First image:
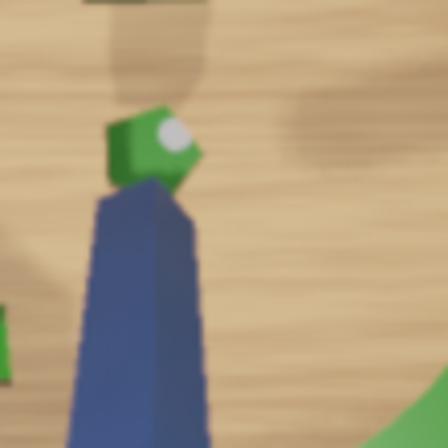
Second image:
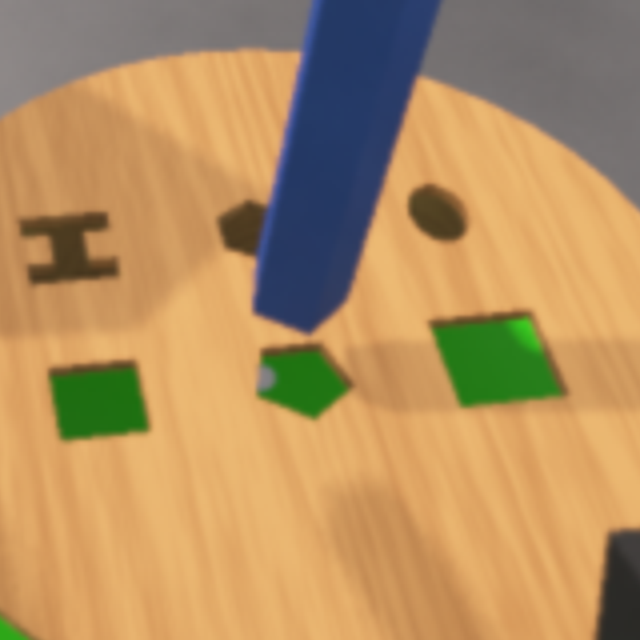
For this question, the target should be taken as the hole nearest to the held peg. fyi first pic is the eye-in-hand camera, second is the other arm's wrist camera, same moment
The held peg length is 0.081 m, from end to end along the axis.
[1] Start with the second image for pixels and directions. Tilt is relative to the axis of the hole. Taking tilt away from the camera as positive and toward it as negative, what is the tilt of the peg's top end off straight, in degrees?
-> -2°

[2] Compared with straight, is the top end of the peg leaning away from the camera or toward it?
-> Toward

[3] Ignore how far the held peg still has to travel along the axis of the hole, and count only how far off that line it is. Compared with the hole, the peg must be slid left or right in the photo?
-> Right

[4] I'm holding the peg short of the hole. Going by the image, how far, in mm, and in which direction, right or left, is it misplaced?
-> 3.0 mm, left

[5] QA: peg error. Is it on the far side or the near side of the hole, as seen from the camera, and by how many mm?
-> Near side, 1.0 mm

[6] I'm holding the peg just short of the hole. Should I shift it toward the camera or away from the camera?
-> I should shift it away from the camera.

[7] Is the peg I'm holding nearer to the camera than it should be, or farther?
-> It's nearer than it should be.
